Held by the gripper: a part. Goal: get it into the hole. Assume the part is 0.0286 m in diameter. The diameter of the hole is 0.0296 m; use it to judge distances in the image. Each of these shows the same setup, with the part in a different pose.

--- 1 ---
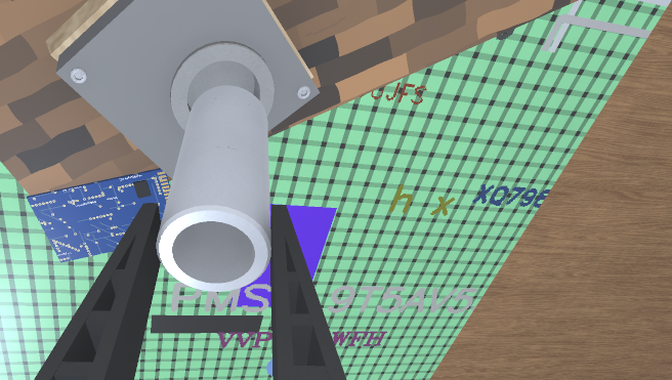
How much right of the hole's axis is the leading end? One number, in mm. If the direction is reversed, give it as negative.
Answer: -2.3
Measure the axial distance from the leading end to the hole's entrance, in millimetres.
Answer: 21.1 mm

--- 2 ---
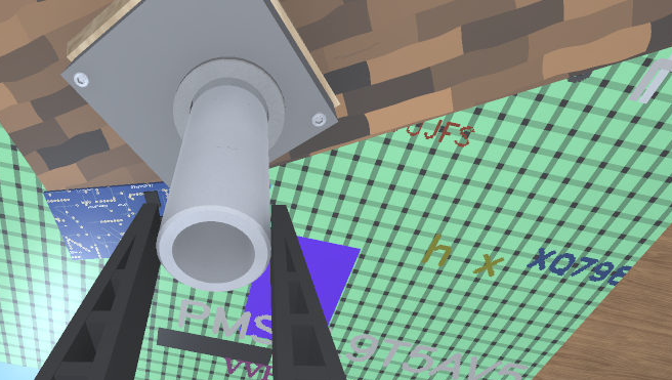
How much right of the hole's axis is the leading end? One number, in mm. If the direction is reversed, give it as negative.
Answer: 0.0
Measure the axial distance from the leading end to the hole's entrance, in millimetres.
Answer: 5.9 mm

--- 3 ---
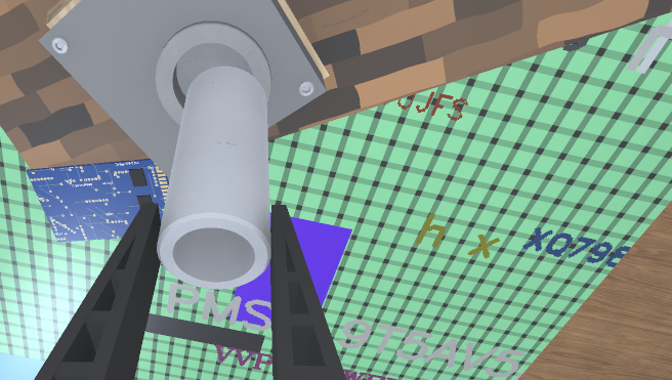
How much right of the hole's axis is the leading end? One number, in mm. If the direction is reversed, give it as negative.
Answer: 5.7
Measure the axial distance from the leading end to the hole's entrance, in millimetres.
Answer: 8.2 mm

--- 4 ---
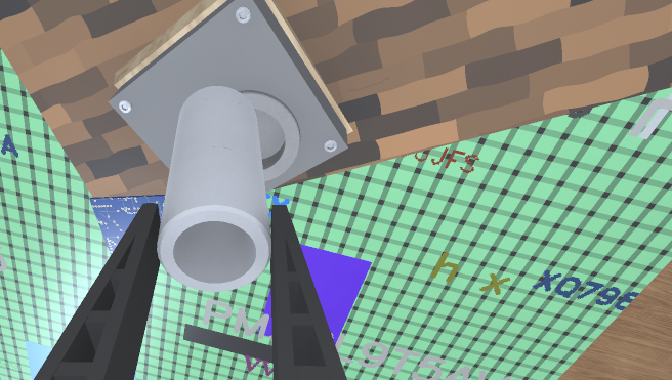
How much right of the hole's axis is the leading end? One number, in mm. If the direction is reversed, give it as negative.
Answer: -14.0
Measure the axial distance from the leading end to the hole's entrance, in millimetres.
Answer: 22.3 mm
